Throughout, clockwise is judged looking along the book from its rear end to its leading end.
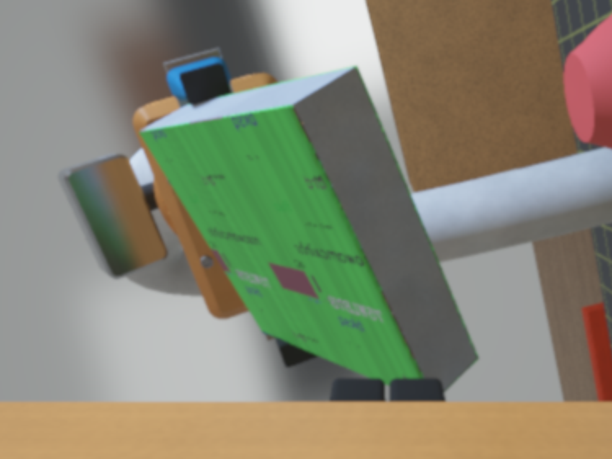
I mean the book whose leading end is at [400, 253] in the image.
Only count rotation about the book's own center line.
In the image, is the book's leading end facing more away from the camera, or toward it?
Toward

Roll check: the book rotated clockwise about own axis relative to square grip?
Yes
